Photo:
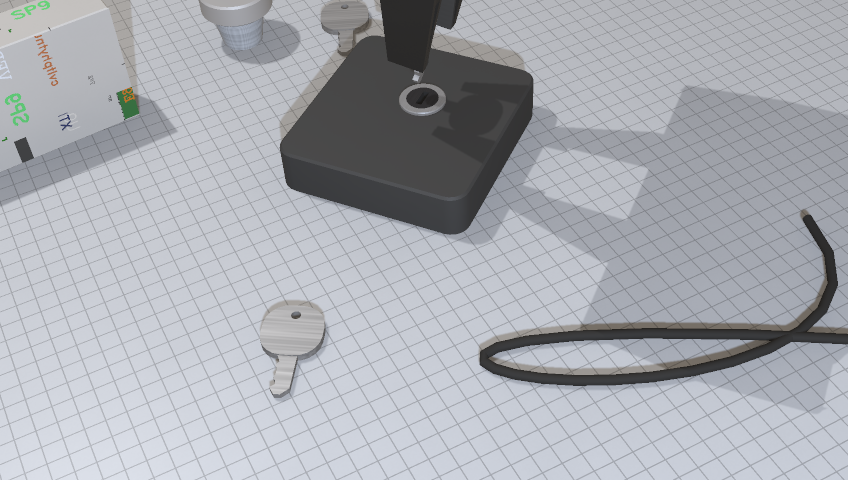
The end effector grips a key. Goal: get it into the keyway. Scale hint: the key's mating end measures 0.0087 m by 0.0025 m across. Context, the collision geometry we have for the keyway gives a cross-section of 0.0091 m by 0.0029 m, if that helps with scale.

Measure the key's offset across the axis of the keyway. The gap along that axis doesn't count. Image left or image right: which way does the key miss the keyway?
Image left
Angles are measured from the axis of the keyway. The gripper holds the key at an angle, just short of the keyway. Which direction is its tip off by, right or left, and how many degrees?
Left, 7 degrees
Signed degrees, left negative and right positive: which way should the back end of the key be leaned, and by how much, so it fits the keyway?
-7°
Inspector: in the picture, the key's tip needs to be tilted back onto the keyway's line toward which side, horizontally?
Right
